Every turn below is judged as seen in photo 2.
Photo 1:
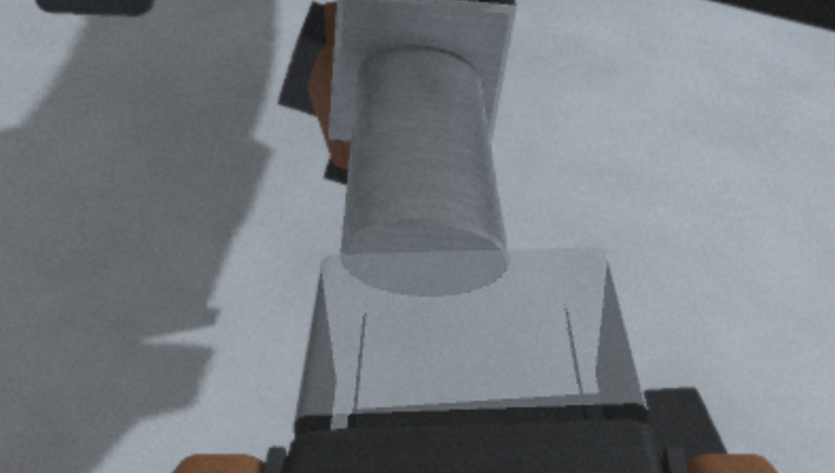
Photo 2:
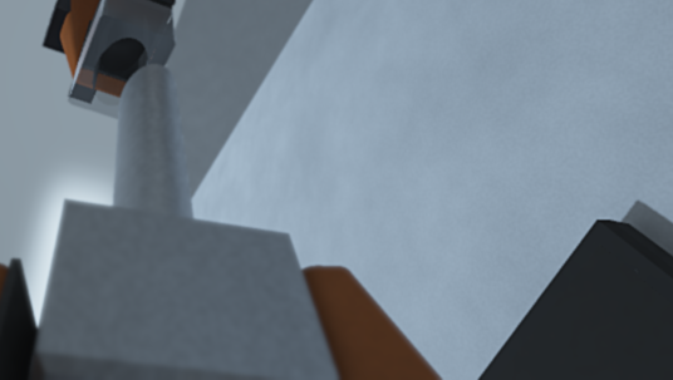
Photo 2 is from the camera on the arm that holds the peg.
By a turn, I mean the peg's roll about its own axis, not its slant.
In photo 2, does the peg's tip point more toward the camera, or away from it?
away
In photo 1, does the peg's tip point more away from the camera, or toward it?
toward
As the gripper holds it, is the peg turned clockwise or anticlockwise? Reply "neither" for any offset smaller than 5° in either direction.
clockwise
